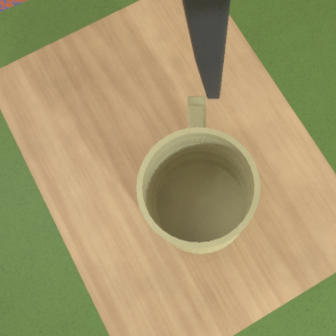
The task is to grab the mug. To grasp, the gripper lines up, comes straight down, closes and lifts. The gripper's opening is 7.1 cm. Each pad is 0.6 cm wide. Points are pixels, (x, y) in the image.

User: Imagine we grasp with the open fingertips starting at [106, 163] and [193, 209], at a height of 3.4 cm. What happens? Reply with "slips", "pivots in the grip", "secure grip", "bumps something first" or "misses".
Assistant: secure grip
